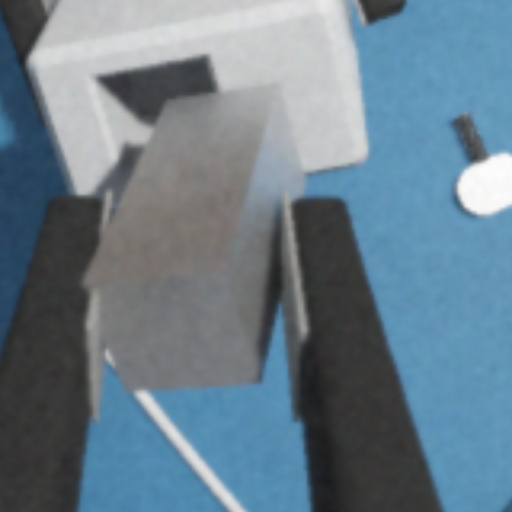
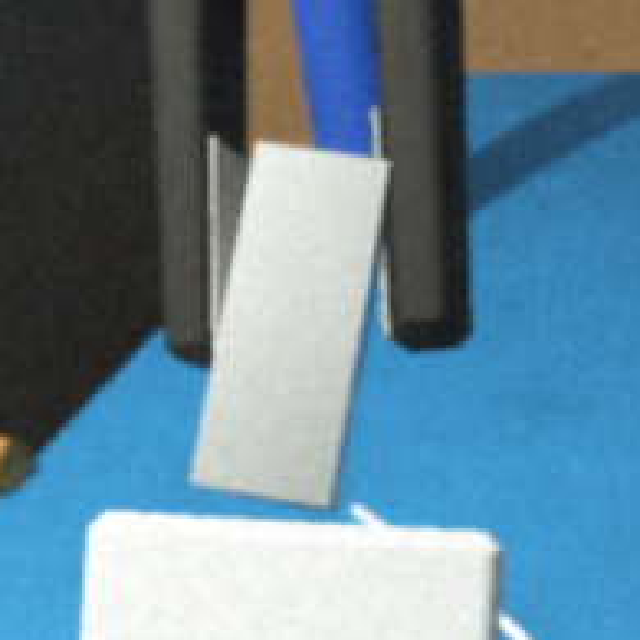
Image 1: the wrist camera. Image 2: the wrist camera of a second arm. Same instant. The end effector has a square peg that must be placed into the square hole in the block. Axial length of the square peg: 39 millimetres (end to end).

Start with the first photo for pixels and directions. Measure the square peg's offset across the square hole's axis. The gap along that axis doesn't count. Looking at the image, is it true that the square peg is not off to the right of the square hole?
No
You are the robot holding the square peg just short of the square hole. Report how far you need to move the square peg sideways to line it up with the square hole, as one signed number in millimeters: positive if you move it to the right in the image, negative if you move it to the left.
-10.1 mm
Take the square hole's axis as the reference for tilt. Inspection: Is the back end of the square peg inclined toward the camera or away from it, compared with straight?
The back end is inclined 3° away from the camera.
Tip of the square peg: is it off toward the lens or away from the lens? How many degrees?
Toward the lens, 3°
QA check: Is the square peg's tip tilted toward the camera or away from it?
The tip is tilted 3° toward the camera.
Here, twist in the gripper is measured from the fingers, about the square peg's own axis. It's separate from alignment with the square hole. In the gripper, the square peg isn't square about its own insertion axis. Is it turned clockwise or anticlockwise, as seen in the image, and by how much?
anticlockwise, 16°
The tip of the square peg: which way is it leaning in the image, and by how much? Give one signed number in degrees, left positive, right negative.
-6°
